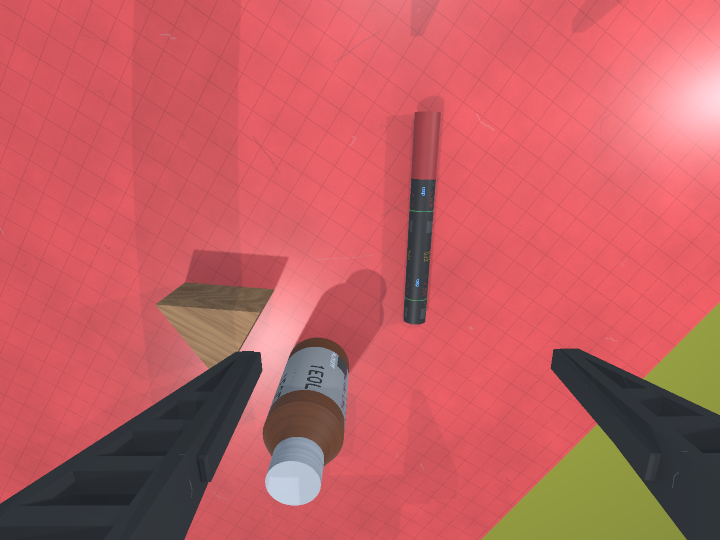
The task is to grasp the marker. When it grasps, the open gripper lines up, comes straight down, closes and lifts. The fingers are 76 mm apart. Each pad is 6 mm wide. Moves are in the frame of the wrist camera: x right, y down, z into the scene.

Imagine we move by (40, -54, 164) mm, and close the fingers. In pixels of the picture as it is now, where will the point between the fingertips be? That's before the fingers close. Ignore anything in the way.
(436, 225)

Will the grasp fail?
No

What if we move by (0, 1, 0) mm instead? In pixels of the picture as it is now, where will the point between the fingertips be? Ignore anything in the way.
(405, 364)

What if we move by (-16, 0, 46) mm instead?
(348, 332)
